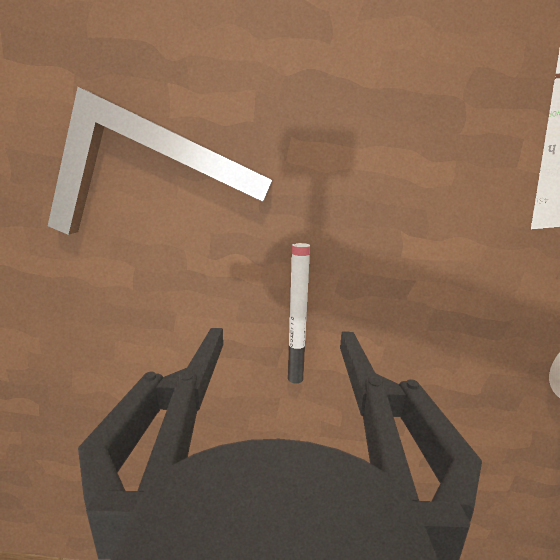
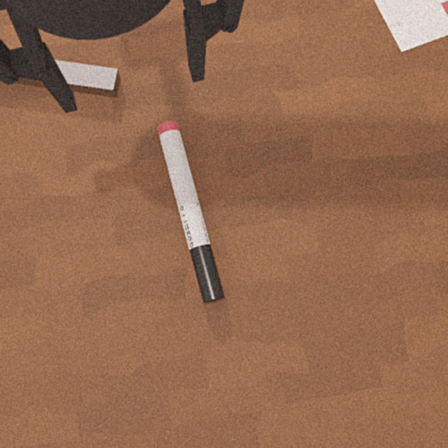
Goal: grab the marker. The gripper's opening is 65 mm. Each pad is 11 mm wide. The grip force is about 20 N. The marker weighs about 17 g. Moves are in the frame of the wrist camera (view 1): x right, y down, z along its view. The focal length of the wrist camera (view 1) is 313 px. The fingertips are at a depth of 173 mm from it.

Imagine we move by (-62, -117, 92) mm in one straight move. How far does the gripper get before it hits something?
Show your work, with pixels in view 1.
Path of the gripper's tip: (281, 338) to (207, 180)
Height above the table: 128 mm to 4 mm
After 149 mm, a finger hits the L-shaped solid steel piece at (251, 182).
Answer: About 149 mm
